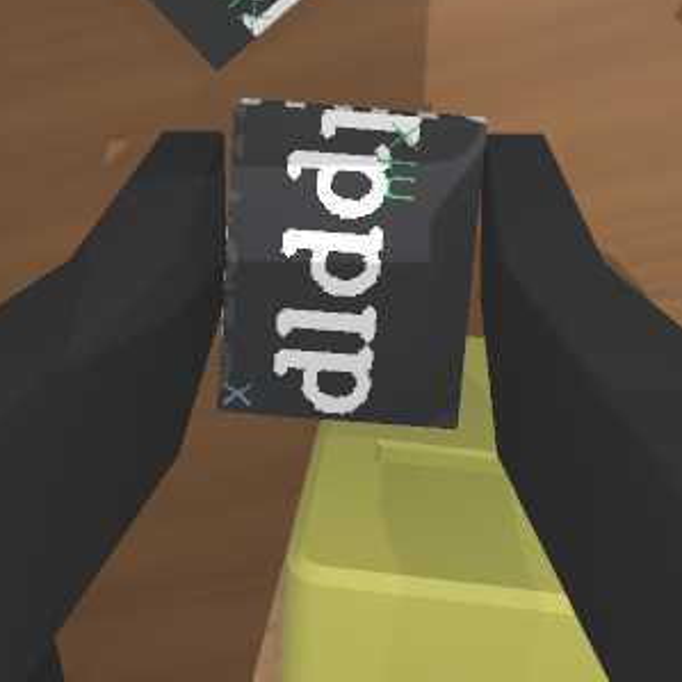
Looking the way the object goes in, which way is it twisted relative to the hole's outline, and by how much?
Counterclockwise, 4°
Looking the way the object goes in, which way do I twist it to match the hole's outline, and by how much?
Clockwise, 4°
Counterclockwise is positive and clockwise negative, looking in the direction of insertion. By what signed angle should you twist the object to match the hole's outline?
-4°
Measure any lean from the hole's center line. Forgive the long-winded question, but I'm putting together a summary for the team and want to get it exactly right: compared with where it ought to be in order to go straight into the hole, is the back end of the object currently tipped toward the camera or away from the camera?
Away
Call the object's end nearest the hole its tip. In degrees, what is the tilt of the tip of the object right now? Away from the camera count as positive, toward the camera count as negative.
-2°
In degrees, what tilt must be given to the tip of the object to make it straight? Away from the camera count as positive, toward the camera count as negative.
+2°
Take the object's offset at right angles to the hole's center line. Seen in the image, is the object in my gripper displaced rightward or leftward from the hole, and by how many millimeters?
Leftward, 17.0 mm
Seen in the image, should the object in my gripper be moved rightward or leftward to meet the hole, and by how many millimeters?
Rightward, 17.0 mm
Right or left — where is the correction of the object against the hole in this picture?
Right
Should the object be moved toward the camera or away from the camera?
toward the camera
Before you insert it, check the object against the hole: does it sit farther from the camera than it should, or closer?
Farther
